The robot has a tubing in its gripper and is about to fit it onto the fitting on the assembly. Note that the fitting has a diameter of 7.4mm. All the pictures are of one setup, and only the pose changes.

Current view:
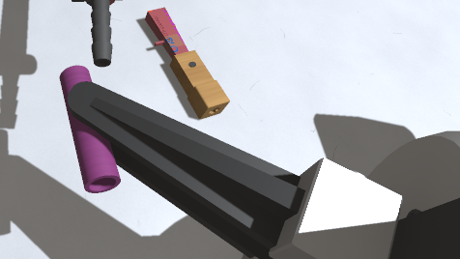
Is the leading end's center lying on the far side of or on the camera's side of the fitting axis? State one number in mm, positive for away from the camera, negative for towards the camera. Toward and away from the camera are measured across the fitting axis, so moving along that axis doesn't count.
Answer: 6

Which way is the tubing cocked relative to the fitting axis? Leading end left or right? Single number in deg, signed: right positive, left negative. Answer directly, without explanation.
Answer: -12

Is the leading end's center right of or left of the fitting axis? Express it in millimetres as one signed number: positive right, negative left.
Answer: -10

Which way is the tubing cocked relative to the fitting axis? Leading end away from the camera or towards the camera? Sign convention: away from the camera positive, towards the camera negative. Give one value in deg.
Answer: 10
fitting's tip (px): (102, 62)
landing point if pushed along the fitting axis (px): (74, 71)

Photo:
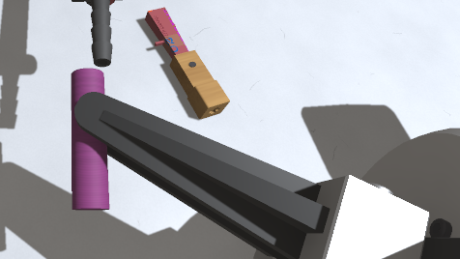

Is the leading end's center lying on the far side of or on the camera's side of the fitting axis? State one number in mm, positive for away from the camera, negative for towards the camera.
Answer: -4

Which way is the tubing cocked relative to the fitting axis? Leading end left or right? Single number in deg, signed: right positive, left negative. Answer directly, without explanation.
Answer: -1

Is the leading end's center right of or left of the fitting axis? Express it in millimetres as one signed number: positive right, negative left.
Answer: -5

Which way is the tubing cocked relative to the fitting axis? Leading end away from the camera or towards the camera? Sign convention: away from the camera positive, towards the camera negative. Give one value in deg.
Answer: -9
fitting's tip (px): (102, 62)
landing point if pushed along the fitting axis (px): (87, 56)

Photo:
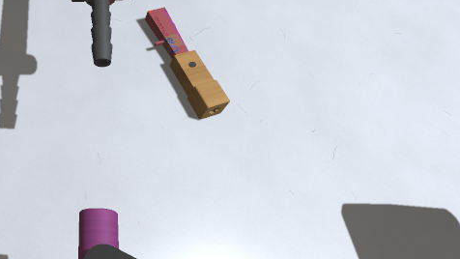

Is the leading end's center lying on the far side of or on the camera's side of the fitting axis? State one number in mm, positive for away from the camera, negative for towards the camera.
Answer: 0

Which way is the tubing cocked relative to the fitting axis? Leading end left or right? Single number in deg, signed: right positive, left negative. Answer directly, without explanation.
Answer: 1

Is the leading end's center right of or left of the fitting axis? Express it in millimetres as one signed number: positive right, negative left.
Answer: -2

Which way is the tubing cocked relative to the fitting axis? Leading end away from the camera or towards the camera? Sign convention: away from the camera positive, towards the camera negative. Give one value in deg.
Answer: 1
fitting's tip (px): (102, 62)
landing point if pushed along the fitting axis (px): (95, 63)

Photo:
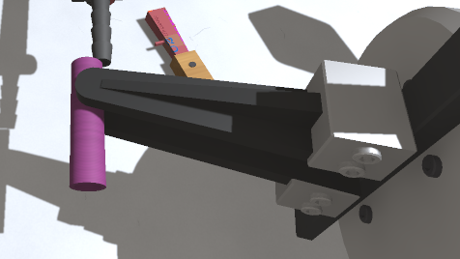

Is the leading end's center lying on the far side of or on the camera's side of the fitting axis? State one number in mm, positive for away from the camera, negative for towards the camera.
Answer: 0

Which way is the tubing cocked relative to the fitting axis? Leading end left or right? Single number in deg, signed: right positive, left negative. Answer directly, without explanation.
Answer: 0

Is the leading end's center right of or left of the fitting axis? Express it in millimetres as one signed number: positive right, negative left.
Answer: -5

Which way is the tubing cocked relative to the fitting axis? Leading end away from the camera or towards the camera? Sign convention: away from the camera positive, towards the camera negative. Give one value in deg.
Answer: -1
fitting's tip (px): (102, 62)
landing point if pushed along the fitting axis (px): (86, 63)

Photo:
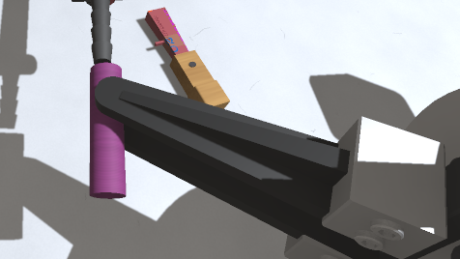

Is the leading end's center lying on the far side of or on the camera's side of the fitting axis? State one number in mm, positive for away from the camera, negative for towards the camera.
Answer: 1

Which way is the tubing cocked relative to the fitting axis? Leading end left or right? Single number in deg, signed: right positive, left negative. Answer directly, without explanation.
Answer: 1

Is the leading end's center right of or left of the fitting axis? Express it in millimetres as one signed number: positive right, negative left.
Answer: 1

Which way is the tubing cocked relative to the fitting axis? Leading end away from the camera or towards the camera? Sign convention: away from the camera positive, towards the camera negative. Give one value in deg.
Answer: -4
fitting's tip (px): (102, 62)
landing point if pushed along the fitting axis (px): (105, 63)

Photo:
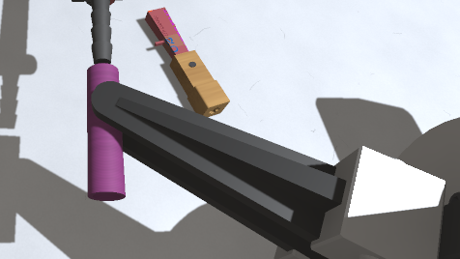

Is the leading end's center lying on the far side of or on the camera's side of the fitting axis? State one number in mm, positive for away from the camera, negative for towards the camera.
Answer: 0

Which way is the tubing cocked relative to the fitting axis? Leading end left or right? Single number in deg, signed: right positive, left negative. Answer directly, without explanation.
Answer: 0

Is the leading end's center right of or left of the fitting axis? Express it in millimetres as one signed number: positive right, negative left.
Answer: 0

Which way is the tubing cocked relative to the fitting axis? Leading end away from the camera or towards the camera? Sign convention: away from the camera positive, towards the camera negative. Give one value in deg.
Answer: 0
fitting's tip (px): (102, 62)
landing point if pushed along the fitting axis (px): (102, 62)

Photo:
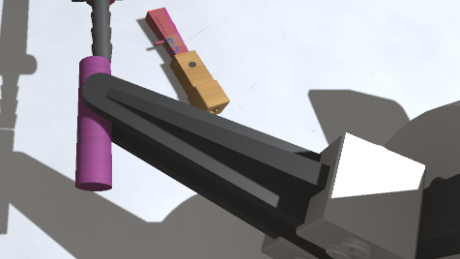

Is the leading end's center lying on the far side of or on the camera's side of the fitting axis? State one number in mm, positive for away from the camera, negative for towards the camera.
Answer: 0

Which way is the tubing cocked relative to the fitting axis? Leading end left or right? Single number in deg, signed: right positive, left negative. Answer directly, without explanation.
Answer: 2

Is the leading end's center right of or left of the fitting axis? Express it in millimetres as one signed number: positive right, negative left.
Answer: -2

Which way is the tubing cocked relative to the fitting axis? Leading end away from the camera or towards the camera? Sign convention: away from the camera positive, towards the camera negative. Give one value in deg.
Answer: -1
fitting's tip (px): (102, 62)
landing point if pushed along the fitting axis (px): (95, 62)

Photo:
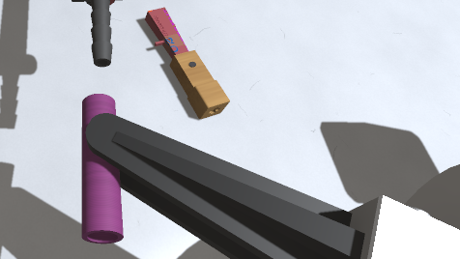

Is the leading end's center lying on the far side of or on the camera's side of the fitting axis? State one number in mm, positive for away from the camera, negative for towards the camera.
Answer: 0

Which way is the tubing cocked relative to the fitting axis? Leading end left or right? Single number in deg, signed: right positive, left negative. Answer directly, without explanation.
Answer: 0

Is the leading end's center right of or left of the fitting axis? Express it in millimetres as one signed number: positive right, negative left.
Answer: -2

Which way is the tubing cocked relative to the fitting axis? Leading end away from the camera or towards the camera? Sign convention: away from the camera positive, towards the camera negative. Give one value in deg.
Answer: 8
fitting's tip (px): (102, 62)
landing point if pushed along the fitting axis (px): (97, 62)
